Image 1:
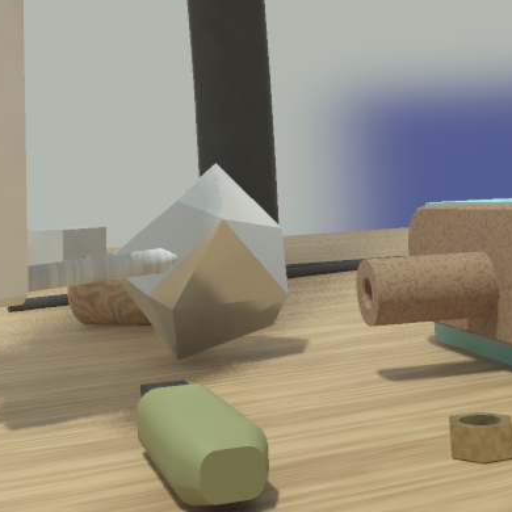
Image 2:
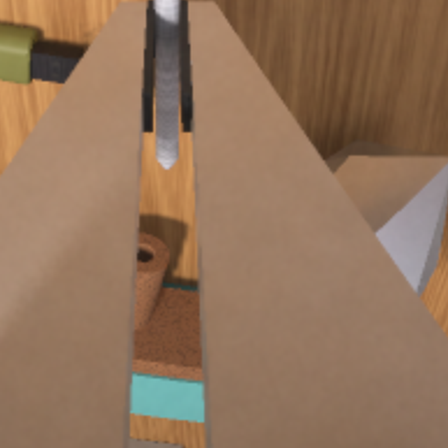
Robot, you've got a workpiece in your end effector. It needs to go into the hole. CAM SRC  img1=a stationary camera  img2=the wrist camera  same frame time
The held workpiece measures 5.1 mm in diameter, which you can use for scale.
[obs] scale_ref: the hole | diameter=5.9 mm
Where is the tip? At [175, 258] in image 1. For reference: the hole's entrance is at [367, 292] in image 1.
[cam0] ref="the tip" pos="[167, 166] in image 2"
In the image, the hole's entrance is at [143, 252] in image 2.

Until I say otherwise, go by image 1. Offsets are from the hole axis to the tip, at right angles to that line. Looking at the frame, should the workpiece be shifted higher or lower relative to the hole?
Lower
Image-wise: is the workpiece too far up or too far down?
Too far up
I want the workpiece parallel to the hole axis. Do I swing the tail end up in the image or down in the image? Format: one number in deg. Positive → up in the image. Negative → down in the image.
4
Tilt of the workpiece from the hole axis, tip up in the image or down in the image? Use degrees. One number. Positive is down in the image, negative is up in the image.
-4
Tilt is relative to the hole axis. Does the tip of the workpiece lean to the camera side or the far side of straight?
It leans to the far side, by 10°.
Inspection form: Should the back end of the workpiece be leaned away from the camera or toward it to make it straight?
The back end should be leaned 10° away from the camera.
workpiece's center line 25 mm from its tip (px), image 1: [58, 274]
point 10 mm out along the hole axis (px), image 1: [324, 295]
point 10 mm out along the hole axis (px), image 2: [149, 229]
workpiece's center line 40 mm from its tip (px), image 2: [167, 10]
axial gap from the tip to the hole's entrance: 43 mm
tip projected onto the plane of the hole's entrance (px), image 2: [137, 280]
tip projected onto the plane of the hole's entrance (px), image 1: [365, 246]
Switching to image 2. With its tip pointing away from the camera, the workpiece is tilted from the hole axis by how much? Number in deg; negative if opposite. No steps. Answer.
-2
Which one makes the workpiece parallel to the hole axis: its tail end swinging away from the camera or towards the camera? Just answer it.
towards
